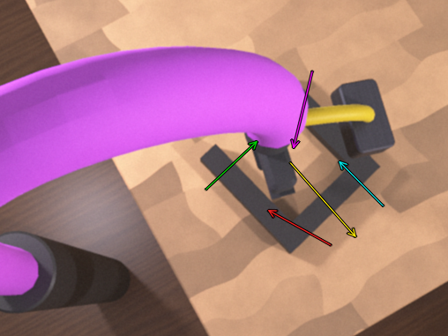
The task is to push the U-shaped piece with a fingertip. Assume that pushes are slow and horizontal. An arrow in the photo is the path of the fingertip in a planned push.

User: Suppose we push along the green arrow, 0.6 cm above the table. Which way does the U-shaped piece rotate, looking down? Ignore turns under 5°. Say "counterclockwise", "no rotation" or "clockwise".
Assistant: clockwise
